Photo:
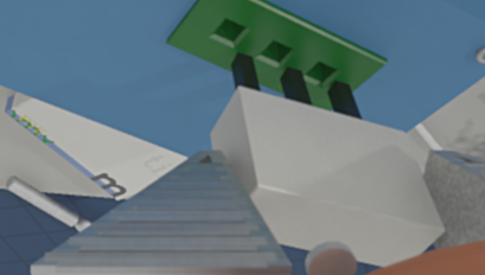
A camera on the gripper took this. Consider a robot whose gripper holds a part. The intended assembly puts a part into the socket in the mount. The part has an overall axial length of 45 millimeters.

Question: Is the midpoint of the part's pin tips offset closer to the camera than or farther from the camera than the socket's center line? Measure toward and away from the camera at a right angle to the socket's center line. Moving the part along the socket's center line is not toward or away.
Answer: farther
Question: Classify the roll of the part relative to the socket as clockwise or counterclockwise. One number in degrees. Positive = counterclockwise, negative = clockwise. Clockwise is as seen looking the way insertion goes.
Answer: +8
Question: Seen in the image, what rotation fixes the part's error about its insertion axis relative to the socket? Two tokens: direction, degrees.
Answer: clockwise 8
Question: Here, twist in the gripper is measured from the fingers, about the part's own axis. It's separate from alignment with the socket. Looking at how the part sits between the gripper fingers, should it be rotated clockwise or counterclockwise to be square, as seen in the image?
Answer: Counterclockwise
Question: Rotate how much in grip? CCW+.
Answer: +19°
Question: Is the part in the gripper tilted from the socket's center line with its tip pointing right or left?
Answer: left
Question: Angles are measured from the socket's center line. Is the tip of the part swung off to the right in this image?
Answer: No.
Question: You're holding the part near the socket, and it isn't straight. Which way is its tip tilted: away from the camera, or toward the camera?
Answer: away
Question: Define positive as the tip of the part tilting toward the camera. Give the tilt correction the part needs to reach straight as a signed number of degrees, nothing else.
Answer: 6
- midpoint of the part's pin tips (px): (290, 74)
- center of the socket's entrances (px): (276, 54)
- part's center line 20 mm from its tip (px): (308, 136)
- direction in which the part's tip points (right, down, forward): [0.00, -0.72, 0.70]
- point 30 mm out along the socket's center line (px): (283, 164)
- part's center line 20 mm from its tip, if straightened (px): (296, 145)
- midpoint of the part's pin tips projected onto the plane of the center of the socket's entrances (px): (290, 71)
